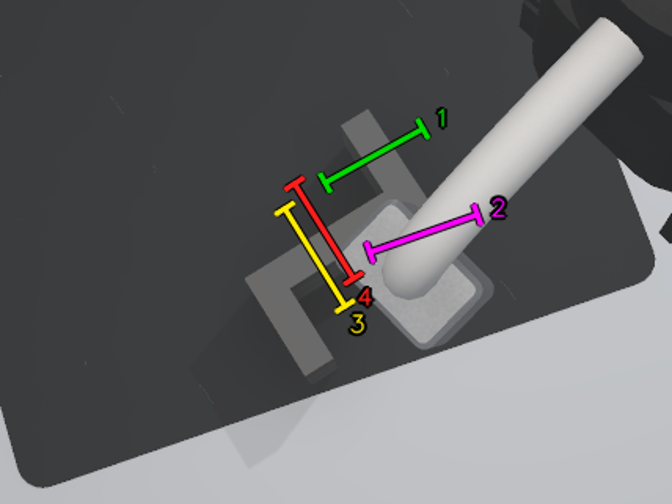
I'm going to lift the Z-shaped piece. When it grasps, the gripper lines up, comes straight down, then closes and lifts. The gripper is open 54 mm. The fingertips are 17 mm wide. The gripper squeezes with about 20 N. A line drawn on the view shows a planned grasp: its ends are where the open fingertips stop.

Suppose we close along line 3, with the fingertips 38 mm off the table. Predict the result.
The fingers miss it, and close on air.
